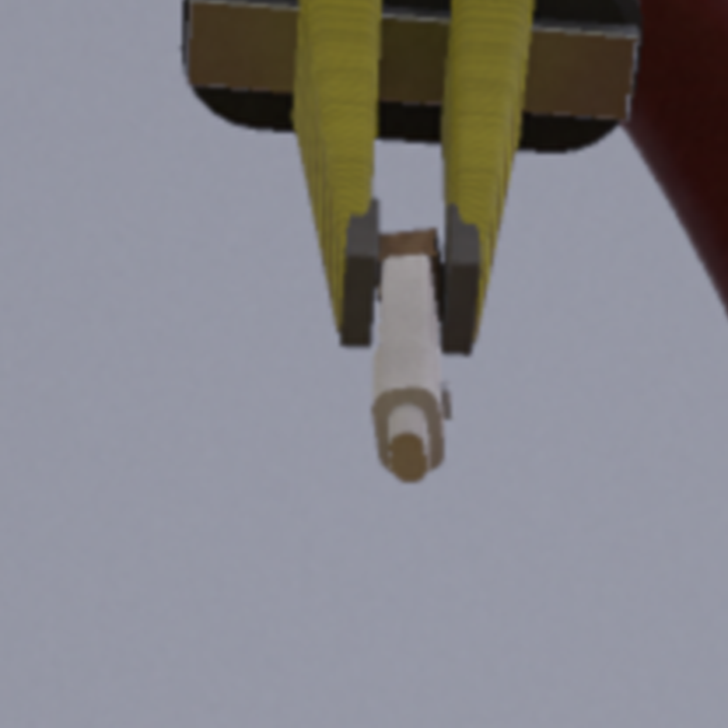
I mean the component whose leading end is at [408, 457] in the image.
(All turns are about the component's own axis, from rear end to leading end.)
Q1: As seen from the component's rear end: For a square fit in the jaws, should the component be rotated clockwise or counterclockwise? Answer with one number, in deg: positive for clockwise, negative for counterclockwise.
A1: -11
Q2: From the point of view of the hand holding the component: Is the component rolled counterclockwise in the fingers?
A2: No
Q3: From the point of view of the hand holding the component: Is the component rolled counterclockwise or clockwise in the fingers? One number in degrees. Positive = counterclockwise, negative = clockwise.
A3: -11
